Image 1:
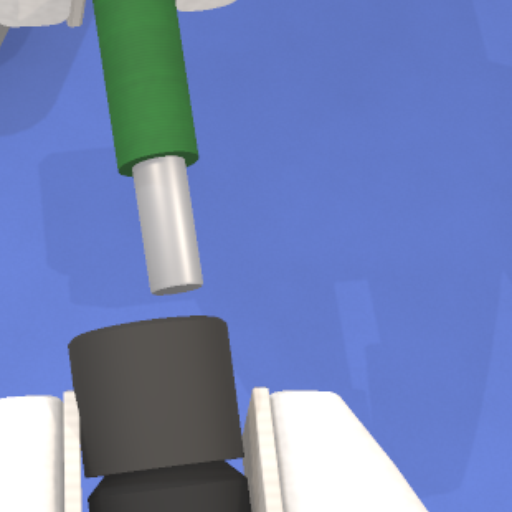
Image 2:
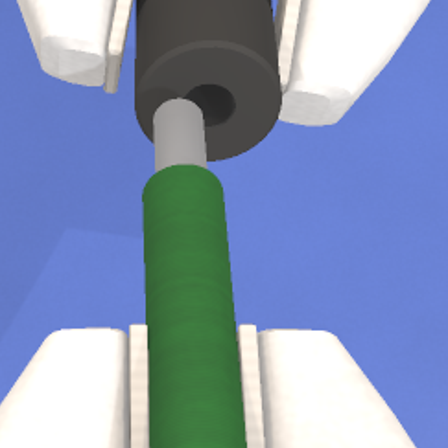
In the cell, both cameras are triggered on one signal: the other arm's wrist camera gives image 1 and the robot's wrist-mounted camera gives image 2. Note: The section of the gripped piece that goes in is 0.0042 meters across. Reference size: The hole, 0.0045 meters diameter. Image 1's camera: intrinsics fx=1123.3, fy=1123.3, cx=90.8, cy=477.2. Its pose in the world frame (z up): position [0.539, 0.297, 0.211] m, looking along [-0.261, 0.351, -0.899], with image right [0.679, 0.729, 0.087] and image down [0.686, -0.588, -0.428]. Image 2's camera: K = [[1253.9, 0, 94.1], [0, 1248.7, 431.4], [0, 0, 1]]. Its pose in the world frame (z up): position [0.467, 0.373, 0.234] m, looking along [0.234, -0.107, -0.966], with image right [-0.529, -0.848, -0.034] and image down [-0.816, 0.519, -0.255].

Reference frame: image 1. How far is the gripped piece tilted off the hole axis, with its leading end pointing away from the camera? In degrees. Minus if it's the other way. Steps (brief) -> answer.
Leading end at (177, 289)
20 mm back along its center line: (139, 39)
If it were straight, that would be at (144, 39)
The difference has a component of 0.8 px nearer to the camera
At about 4.93 px/mm, that's 0.8 / 4.93 = 0.2 mm
Its tail end leans asin(0.2 / 20) = 1° that way, so its leading end points further from the camera
So: 1
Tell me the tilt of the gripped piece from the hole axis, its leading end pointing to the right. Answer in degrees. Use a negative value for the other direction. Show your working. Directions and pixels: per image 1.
Leading end at (177, 289)
20 mm back along its center line: (139, 39)
If it were straight, that would be at (144, 39)
The difference has a component of 5.1 px to the left
At about 12.71 px/mm, that's 5.1 / 12.71 = 0.4 mm
Its tail end leans asin(0.4 / 20) = 1° that way, so its leading end points to the right
So: 1
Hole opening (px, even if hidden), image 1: (146, 330)
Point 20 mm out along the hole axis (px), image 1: (114, 81)
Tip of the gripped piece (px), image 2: (178, 118)
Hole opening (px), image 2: (208, 106)
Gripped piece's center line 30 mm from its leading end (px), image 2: (194, 385)
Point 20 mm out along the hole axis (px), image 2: (216, 267)
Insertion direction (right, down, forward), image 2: [0.03, -0.78, 0.62]
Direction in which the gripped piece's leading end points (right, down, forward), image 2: [0.00, -0.78, 0.63]
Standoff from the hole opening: 2.8 mm
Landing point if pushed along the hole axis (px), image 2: (177, 97)
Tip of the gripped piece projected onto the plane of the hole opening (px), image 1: (181, 325)
